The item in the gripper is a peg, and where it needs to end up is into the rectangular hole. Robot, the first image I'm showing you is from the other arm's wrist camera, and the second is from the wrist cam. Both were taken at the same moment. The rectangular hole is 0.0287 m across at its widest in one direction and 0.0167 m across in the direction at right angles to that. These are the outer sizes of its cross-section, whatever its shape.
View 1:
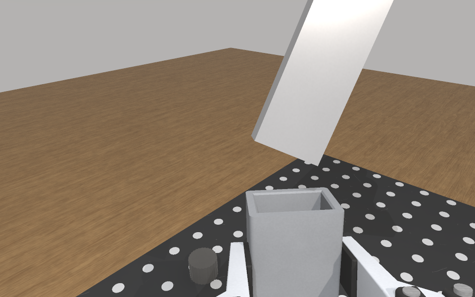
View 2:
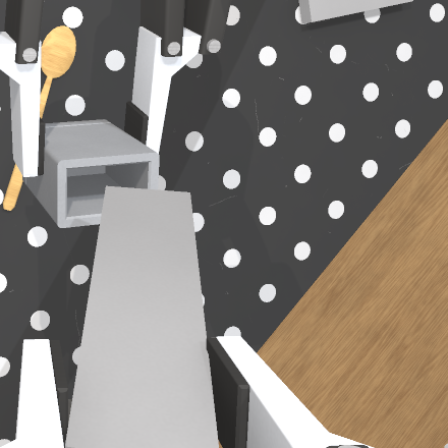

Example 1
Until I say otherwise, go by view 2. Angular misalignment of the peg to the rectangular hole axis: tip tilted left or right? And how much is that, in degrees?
24.1° right

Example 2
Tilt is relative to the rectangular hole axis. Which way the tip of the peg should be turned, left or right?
It should be turned to the left.
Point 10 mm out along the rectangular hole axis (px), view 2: [120, 200]

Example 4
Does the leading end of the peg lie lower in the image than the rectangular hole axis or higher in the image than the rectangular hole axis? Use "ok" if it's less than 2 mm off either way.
ok

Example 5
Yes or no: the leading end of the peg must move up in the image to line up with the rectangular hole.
No
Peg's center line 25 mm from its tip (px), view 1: [310, 88]
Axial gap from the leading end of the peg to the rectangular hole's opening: 22 mm
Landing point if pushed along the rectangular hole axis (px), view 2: [119, 185]

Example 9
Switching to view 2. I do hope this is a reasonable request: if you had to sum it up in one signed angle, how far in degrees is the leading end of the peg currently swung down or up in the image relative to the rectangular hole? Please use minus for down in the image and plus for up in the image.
+5.8°

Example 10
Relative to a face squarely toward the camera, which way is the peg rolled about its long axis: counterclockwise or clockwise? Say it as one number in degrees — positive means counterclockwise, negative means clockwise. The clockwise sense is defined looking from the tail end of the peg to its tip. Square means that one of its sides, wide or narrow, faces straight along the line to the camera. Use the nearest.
-2.6
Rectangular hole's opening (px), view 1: [291, 200]
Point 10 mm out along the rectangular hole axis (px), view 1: [292, 177]
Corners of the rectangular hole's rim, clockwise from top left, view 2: [68, 170], [149, 162], [147, 209], [67, 217]
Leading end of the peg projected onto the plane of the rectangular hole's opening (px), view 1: [282, 202]
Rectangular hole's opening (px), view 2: [108, 190]
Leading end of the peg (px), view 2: [146, 208]
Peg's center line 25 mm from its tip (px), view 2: [145, 250]
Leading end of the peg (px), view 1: [283, 150]

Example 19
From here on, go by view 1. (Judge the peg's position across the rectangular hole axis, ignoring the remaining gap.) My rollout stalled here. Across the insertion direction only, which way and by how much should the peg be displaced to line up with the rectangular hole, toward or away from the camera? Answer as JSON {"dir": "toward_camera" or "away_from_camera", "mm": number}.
{"dir": "away_from_camera", "mm": 2}

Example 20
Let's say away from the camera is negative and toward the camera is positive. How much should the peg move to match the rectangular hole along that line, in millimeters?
-2 mm

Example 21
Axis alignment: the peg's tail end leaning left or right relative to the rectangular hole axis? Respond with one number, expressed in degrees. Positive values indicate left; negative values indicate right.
-22.6

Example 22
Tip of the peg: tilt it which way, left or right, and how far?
22.6° to the right
